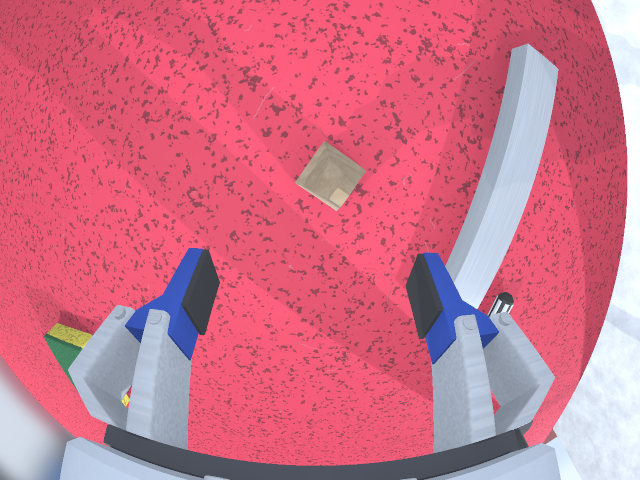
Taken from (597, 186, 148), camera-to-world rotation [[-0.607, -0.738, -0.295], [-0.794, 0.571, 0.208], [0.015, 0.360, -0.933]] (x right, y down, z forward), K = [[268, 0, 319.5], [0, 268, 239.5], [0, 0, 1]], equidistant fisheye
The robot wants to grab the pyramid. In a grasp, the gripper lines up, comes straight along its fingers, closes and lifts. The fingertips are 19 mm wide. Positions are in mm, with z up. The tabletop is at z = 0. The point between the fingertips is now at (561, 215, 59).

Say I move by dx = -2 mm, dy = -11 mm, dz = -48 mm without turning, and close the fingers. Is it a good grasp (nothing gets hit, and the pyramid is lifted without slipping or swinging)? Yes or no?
No

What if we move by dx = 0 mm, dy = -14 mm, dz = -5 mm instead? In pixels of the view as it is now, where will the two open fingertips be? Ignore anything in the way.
(242, 241) and (434, 244)

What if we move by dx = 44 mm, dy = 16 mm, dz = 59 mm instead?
(11, 271) and (304, 308)

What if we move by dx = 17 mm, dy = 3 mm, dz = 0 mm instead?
(180, 238) and (381, 242)

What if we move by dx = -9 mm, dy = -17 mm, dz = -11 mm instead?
(266, 247) and (443, 250)

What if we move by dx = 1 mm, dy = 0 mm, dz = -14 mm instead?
(224, 250) and (400, 254)

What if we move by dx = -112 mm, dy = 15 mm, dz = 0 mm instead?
(345, 411) and (460, 397)

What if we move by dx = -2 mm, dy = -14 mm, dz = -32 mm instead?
(258, 223) and (414, 227)
